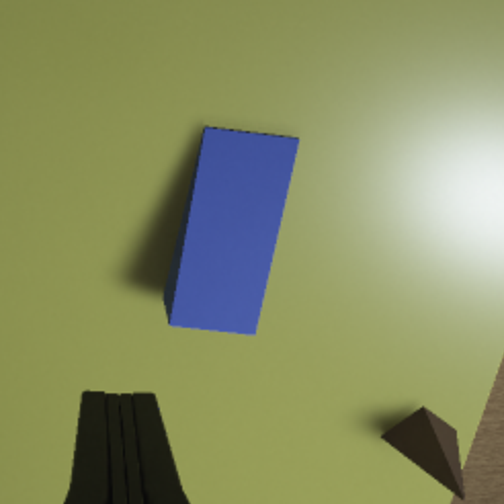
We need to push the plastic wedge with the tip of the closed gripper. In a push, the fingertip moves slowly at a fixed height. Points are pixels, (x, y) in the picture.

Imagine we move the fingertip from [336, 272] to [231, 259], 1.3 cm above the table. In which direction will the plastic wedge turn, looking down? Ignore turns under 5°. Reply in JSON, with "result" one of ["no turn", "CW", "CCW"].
{"result": "no turn"}
